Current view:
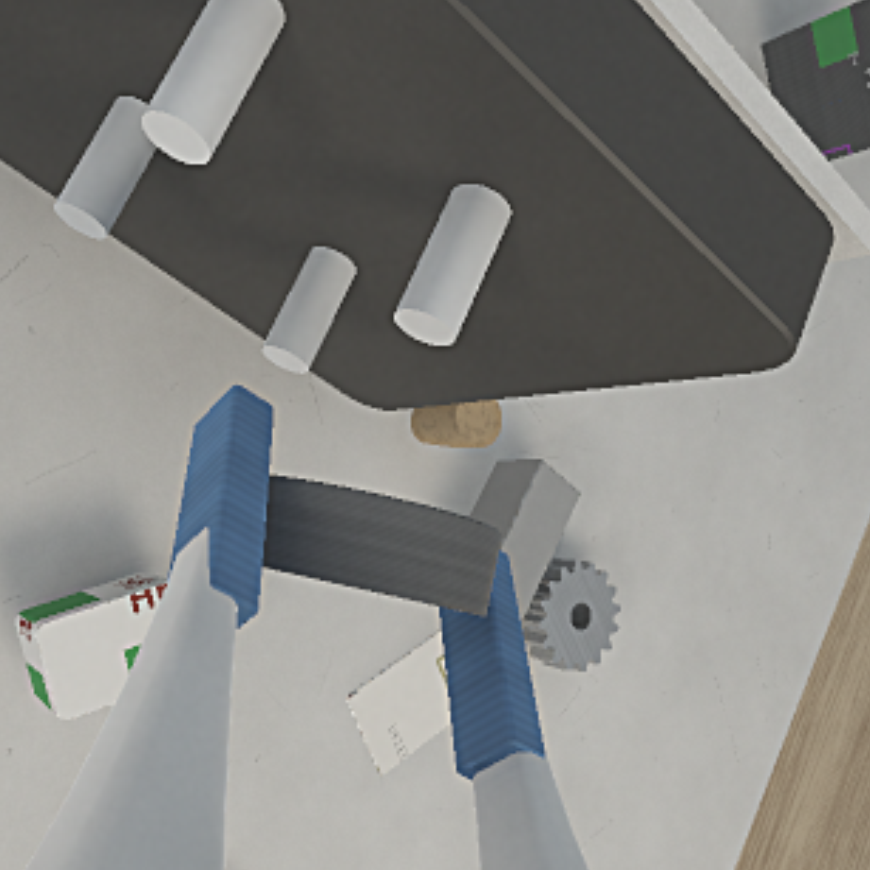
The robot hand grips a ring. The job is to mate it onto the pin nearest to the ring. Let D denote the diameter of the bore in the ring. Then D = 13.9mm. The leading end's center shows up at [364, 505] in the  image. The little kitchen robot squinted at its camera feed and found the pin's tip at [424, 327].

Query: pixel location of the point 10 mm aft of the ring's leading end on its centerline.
[351, 568]
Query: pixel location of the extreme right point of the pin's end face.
[454, 341]
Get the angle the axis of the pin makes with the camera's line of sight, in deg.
66
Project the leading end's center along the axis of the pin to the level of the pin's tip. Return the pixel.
[442, 333]
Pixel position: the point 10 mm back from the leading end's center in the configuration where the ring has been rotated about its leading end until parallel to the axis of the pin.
[338, 563]
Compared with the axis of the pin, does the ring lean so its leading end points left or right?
left
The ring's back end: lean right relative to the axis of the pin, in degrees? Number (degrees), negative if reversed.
12
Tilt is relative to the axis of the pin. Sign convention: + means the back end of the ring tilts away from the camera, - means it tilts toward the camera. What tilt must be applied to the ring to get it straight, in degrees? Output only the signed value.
-8
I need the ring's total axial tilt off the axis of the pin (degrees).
14
